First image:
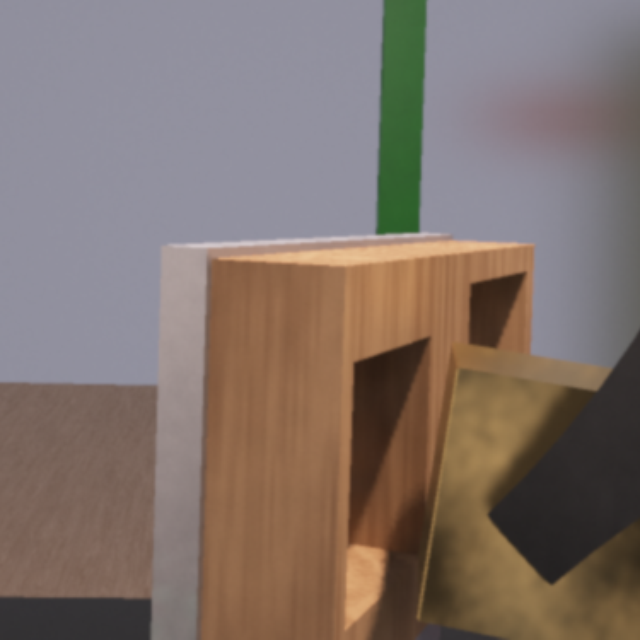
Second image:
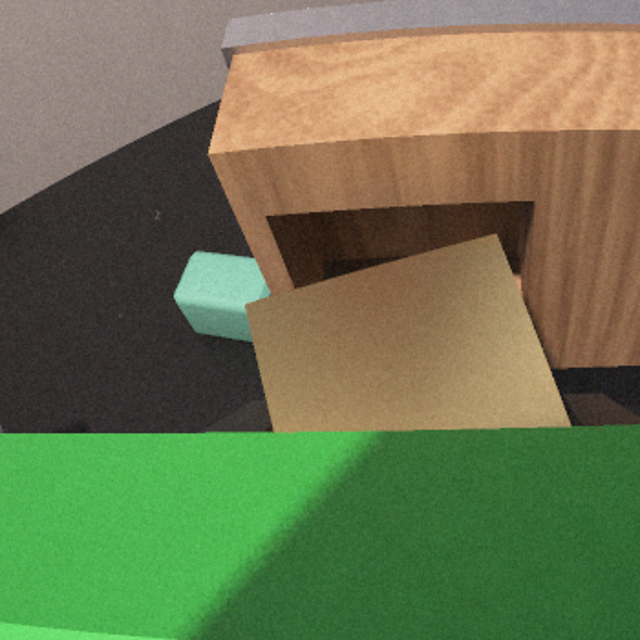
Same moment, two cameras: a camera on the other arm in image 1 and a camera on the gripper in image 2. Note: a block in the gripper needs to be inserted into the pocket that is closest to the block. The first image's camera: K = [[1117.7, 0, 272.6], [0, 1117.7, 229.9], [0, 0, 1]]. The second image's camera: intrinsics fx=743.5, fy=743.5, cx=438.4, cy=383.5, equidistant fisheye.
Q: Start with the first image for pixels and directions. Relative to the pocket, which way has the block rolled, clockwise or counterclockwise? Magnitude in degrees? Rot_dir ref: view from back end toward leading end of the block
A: 2 degrees clockwise

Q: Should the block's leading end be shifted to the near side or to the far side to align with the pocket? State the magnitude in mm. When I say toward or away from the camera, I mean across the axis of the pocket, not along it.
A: 5.8 mm to the far side

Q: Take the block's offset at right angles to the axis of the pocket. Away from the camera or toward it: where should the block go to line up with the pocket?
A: Away from it

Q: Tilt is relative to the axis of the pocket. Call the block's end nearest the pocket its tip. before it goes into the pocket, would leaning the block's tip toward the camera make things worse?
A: yes

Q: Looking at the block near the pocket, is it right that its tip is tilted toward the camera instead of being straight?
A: Yes

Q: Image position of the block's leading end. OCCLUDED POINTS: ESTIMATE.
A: (436, 467)

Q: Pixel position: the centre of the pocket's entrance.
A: (391, 469)

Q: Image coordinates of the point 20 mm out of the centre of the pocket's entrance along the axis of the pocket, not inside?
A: (493, 482)

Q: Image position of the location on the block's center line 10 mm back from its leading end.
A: (489, 476)

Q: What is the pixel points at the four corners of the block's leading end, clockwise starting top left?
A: (451, 341), (457, 367), (416, 620), (419, 547)

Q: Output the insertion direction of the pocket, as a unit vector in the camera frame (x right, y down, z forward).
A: [-0.91, -0.04, 0.41]

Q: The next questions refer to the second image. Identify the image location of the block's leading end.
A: (381, 320)

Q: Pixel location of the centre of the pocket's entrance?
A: (410, 282)

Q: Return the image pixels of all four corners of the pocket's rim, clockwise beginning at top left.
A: (265, 216), (535, 200), (525, 336), (318, 344)

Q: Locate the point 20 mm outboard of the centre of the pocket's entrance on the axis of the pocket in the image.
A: (410, 371)

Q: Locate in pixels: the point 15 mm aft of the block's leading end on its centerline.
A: (403, 391)

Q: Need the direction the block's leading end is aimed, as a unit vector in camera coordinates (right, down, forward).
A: [-0.30, -0.90, 0.32]

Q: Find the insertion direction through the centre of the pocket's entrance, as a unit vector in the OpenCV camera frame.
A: [-0.01, -0.90, 0.44]

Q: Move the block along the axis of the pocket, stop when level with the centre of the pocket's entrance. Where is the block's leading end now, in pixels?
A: (382, 275)

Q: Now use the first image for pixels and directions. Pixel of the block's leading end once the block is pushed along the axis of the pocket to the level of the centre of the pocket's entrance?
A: (383, 460)
